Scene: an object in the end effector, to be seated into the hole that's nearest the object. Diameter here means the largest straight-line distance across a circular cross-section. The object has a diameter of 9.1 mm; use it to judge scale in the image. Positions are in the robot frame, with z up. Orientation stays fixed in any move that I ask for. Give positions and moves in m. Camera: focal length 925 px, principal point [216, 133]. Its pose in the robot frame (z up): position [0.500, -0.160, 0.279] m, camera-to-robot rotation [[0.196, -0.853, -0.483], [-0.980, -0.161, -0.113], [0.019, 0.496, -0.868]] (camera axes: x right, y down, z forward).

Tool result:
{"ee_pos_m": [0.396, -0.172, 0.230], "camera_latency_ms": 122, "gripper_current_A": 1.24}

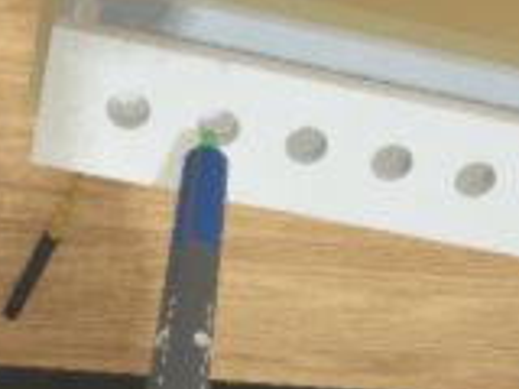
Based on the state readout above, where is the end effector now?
[0.396, -0.172, 0.230]
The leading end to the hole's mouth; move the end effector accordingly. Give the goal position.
[0.392, -0.175, 0.221]
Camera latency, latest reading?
122 ms
